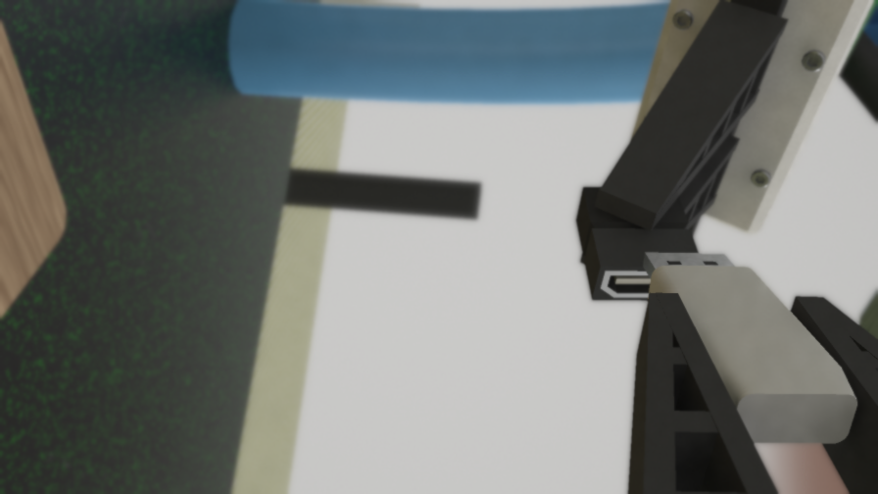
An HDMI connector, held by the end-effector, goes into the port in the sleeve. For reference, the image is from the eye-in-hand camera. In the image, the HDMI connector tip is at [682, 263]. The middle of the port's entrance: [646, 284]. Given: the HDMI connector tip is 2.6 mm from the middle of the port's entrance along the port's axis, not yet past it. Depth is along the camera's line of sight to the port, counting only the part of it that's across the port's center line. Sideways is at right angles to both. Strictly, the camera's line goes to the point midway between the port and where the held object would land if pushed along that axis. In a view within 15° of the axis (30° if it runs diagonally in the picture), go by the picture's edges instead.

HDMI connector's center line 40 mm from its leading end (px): [782, 402]
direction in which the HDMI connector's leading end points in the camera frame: [-0.02, -0.42, 0.91]
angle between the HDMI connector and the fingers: 7°
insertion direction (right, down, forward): [-0.01, -0.72, 0.70]
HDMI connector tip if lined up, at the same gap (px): [649, 295]
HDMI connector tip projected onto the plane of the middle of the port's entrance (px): [678, 253]
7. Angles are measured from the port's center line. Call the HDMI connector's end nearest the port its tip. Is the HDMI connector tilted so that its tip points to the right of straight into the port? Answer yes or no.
no
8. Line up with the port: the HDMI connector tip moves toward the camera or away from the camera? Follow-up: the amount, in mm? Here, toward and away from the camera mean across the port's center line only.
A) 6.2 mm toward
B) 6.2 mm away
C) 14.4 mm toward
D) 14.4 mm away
B
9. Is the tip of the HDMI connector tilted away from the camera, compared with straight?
Yes
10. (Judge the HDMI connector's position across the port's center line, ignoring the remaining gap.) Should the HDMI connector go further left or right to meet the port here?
left
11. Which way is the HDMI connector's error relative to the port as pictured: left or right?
Right
